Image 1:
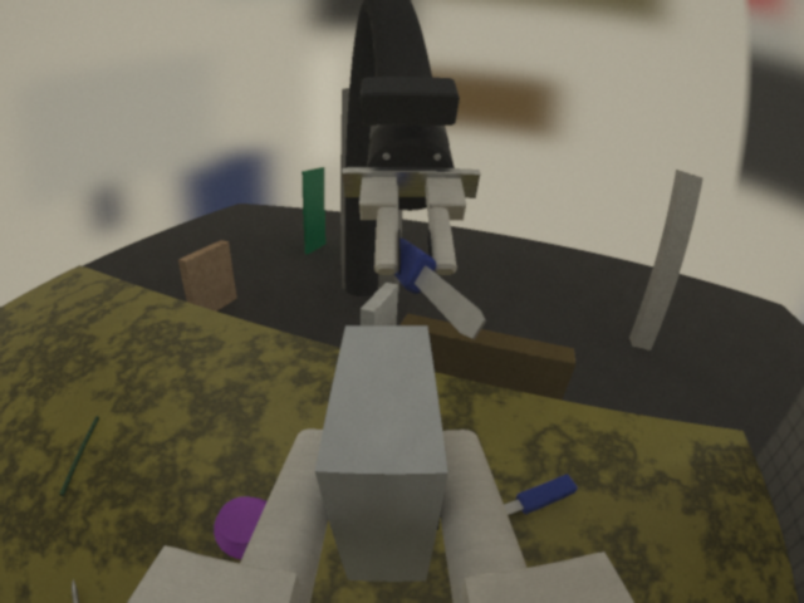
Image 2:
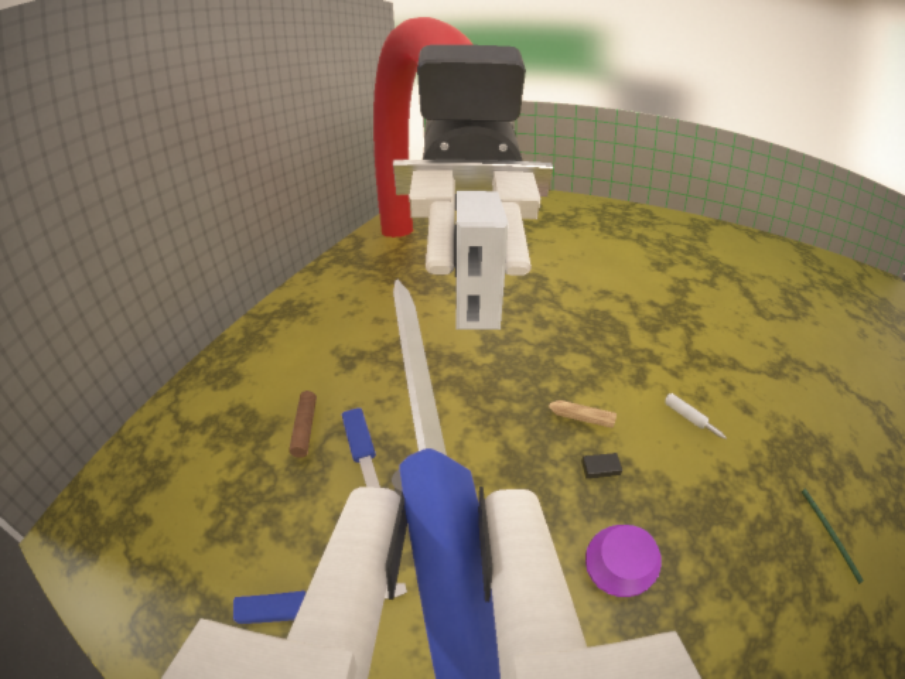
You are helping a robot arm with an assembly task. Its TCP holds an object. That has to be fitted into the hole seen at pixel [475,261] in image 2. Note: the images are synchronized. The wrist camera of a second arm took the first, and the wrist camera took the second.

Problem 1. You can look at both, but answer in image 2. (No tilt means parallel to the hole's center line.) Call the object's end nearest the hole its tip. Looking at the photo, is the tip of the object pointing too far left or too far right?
It's pointing too far left.
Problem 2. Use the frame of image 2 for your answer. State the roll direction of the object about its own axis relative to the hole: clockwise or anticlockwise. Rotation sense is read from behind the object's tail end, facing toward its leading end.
anticlockwise
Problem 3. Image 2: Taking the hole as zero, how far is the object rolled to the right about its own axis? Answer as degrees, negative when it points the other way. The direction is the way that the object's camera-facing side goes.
-31.3
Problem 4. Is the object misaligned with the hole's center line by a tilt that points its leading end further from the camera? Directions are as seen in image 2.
no
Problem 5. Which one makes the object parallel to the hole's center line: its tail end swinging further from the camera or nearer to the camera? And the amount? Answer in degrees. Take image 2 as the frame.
nearer, 7.3°
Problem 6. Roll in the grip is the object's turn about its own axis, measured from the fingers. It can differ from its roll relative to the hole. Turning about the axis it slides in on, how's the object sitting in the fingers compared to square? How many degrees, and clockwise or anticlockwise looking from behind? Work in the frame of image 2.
30.5 degrees anticlockwise
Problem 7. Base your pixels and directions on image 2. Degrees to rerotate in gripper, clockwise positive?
+30.5°
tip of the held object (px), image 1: (479,329)
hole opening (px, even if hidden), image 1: (397,375)
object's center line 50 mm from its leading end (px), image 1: (434,287)
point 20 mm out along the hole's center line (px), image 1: (396,336)
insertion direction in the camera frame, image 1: [0.00, 0.46, -0.89]
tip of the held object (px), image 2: (402,286)
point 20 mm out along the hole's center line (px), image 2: (477,285)
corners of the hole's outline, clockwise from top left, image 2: (468,246), (482,246), (481,276), (467,276)
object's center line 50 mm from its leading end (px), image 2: (421,394)
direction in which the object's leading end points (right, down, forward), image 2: [-0.18, -0.70, 0.69]
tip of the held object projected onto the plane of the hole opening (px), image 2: (408,259)
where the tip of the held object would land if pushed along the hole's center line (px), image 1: (494,370)
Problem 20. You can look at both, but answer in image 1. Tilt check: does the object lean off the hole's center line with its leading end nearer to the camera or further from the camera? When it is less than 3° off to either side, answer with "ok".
nearer
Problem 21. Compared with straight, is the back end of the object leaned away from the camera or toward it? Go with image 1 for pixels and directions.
Away from the camera
